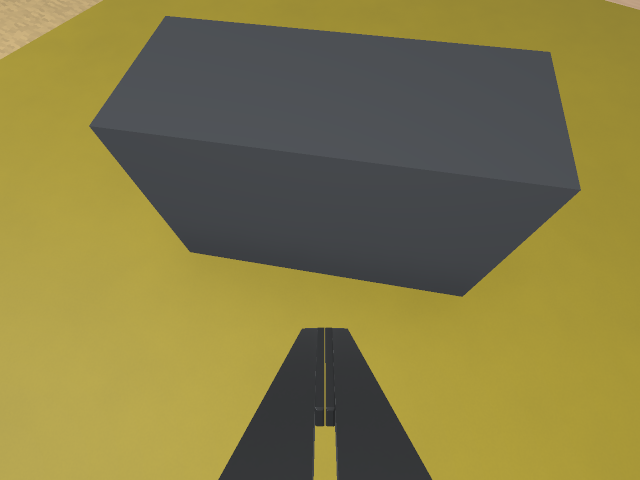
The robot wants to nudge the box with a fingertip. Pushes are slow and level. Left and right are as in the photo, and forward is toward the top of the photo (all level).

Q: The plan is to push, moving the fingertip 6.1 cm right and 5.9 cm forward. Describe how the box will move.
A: It slides, and turns counterclockwise by about 20° (seen from above).
